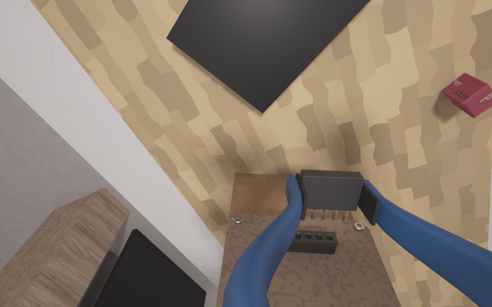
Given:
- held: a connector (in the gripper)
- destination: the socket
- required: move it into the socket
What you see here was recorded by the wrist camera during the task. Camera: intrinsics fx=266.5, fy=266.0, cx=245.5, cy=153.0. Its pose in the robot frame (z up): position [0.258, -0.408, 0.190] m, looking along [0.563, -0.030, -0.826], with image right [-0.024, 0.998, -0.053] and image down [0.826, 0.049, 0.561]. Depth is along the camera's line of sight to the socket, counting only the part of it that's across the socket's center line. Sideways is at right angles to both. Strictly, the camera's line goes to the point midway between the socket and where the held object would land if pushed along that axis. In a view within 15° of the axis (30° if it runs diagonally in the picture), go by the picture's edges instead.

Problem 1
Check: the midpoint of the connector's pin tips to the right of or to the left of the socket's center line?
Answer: Right
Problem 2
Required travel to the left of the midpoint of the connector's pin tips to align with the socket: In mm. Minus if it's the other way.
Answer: +4.6
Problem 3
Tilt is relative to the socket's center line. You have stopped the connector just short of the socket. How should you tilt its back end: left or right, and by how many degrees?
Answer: Right, 3°
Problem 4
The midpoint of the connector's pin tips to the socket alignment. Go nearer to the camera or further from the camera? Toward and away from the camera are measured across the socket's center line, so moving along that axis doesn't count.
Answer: Nearer
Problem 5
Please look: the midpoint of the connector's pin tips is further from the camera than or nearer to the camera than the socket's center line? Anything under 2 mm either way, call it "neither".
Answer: Further
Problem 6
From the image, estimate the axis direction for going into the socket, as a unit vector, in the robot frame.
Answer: [1.00, 0.00, 0.00]
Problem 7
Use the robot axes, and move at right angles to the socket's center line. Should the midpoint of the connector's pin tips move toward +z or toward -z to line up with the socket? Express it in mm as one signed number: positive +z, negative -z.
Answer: +5.6
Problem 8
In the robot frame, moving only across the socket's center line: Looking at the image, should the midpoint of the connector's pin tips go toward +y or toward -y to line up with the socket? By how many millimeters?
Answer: -y, 6.9 mm
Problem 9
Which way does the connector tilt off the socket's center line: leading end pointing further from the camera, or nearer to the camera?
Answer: Nearer
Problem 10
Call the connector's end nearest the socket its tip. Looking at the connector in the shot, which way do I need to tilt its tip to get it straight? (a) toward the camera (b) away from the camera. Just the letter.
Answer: b
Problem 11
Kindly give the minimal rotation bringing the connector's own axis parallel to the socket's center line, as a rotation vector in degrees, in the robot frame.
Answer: [0, 8, -1]
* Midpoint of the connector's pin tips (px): [323, 218]
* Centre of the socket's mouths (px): [308, 236]
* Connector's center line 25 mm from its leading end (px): [331, 174]
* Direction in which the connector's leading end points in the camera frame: [-0.02, 0.90, 0.45]
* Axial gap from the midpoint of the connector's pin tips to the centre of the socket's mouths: 6.7 mm
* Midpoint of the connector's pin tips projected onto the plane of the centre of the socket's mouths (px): [320, 227]
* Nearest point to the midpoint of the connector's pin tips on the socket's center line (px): [310, 226]
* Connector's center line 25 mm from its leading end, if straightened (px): [334, 178]
